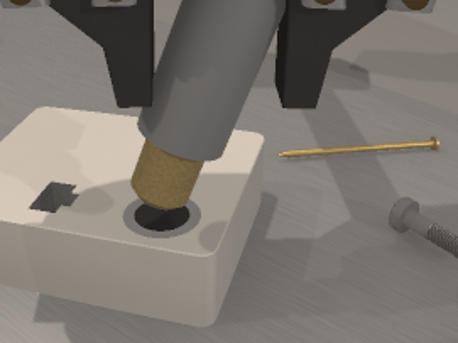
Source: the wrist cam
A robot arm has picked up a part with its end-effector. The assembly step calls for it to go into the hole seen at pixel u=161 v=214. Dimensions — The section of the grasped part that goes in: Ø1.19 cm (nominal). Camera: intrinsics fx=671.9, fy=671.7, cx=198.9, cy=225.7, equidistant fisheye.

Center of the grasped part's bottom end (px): [156, 197]
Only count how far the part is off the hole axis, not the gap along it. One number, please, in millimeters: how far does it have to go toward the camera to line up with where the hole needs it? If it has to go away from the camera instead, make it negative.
-10.8 mm
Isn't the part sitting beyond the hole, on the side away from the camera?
No
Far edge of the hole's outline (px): [161, 199]
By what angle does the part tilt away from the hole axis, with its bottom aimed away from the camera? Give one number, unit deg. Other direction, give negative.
-2
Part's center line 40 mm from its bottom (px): [231, 8]
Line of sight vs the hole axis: 55°
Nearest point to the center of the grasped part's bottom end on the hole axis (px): [160, 168]
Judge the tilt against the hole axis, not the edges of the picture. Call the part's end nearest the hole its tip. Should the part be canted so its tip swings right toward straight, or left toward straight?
Right
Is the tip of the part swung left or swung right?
It's swung left.
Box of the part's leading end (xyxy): [136, 185, 176, 209]
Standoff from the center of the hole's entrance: 11.7 mm
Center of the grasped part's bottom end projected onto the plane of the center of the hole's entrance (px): [158, 244]
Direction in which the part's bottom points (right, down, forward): [-0.35, 0.79, 0.51]
